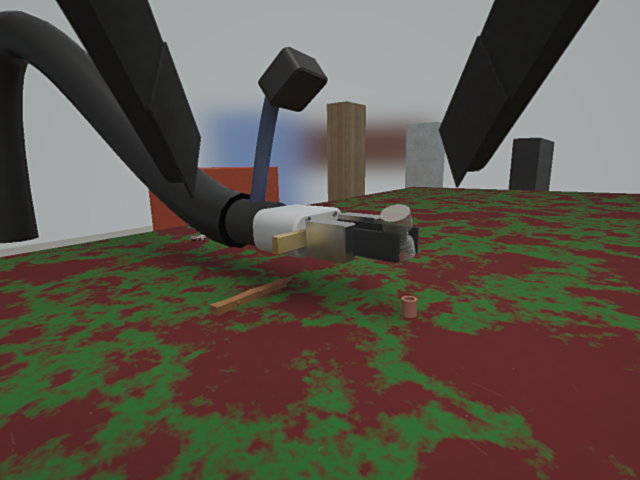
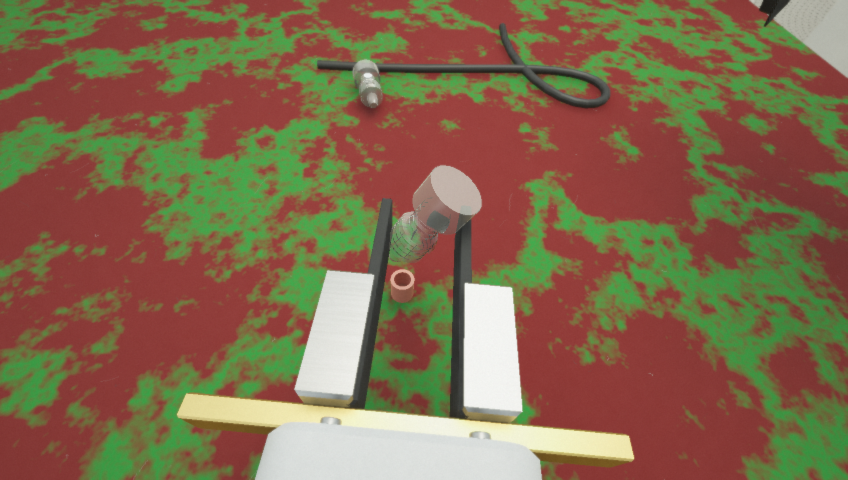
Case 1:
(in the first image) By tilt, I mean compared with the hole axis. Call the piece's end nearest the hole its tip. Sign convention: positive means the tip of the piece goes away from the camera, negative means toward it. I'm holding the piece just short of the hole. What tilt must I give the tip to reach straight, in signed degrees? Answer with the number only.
-25

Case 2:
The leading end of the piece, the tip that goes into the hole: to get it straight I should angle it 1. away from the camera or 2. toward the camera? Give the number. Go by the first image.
2

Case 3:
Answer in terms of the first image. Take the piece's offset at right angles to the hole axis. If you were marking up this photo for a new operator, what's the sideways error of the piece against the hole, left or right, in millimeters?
Left, 3.1 mm

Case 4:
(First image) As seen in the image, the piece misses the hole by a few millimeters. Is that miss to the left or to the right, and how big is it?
To the left, 3.1 mm

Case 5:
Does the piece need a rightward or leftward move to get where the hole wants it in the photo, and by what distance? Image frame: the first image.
Rightward, 3.1 mm

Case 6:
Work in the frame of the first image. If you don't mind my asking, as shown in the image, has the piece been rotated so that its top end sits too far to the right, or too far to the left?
Its top end sits 10° too far to the left.

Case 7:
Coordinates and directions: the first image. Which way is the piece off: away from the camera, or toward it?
away

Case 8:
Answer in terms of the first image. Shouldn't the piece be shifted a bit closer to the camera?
Yes

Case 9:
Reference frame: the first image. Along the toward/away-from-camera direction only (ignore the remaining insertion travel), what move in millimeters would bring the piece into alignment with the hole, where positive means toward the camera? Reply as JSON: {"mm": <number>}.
{"mm": 5.3}
